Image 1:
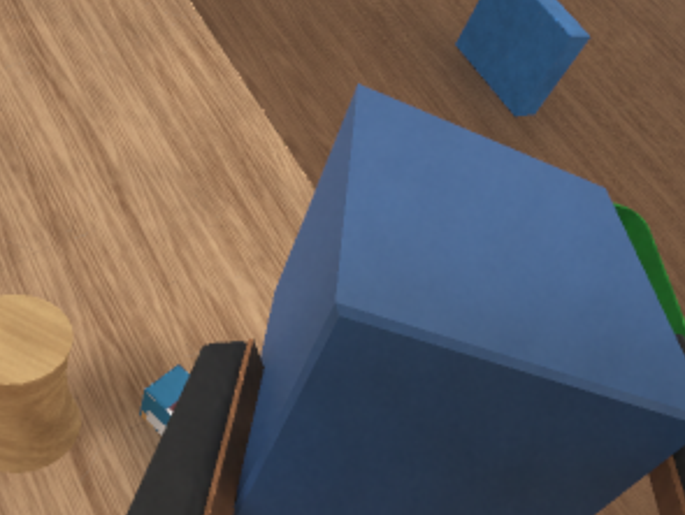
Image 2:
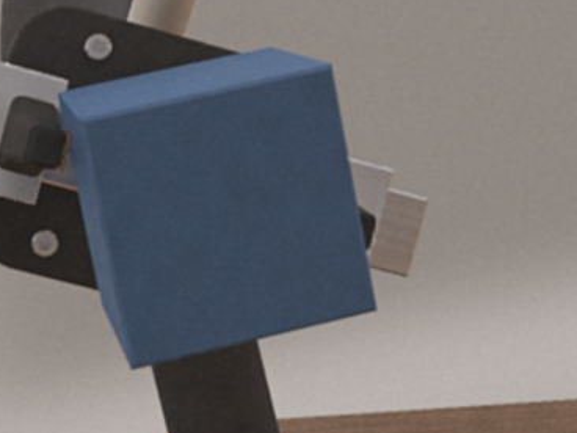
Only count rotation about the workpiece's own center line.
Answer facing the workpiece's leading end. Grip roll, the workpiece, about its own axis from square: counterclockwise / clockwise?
counterclockwise

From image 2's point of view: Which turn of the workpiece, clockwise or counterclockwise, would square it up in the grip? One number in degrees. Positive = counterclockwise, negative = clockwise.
-27

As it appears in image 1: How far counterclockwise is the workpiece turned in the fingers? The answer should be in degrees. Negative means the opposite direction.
-27

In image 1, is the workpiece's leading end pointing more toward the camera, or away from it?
away

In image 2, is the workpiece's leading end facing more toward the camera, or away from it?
toward
